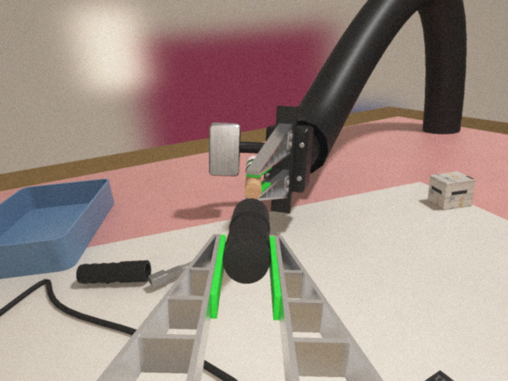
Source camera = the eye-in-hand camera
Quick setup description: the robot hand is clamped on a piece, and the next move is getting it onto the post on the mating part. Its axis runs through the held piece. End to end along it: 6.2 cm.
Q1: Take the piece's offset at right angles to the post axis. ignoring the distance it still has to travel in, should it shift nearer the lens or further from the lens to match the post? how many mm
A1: further from the lens, 6.8 mm
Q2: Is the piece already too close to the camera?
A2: Yes
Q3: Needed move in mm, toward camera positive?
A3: -6.8 mm
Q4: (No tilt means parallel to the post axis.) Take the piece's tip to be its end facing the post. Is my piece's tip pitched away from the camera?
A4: Yes.
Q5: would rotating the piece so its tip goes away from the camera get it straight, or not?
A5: no
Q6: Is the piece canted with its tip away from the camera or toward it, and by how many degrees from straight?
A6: Tip away from the camera, 5°
